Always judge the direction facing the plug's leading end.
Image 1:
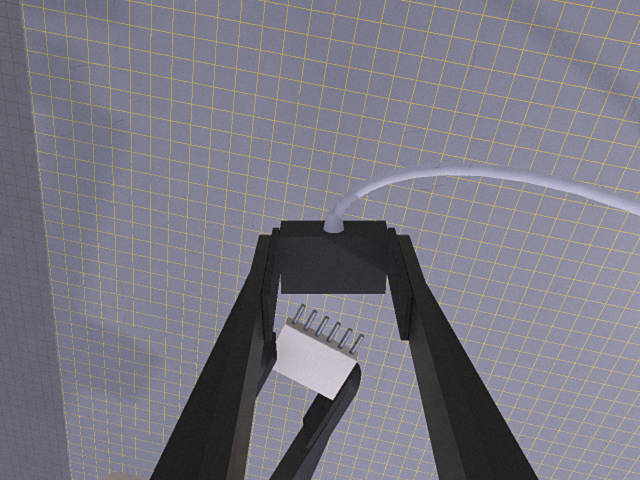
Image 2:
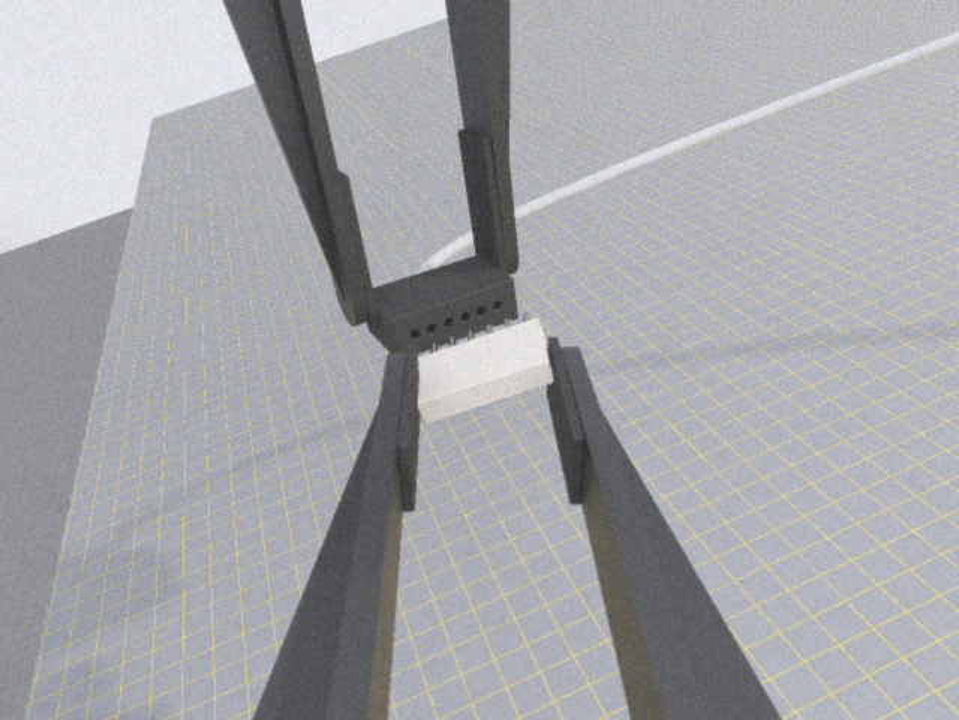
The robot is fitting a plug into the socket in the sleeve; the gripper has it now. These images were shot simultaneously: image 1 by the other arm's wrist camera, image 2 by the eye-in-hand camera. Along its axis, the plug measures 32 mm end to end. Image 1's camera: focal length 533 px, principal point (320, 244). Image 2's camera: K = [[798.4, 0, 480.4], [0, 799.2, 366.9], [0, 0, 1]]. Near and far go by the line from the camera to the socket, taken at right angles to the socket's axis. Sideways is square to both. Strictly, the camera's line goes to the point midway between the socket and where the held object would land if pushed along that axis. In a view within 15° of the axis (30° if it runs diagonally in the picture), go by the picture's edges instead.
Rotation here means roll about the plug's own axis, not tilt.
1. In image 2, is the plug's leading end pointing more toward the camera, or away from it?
Away
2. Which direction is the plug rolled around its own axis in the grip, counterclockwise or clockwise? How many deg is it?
Clockwise, 18°
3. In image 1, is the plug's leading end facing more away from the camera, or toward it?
Toward
